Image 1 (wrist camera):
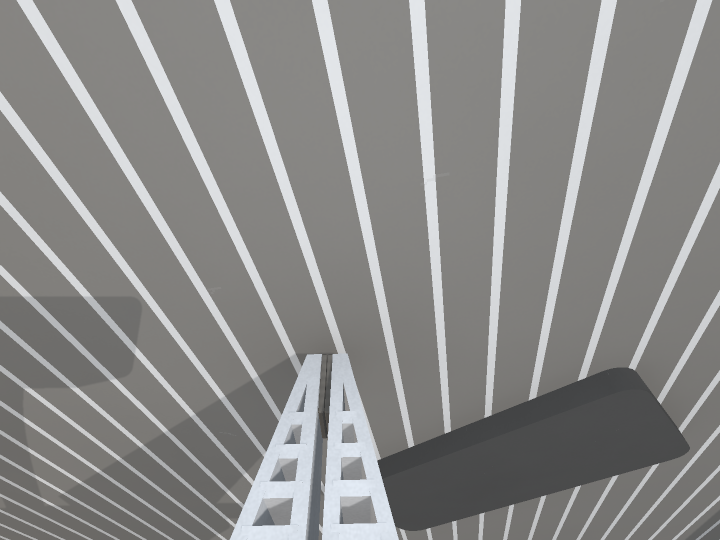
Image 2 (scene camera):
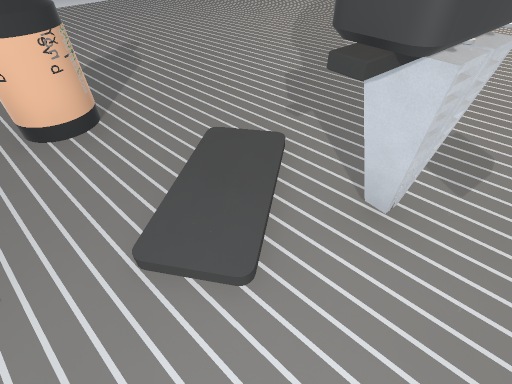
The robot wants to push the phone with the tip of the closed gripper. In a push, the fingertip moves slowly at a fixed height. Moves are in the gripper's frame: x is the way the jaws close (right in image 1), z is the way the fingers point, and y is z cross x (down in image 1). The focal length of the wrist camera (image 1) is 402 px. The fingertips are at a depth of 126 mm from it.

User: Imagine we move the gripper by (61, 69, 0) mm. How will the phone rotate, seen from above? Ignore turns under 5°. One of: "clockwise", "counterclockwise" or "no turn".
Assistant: no turn

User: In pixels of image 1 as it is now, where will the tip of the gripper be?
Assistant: (483, 461)

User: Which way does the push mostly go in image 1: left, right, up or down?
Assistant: right
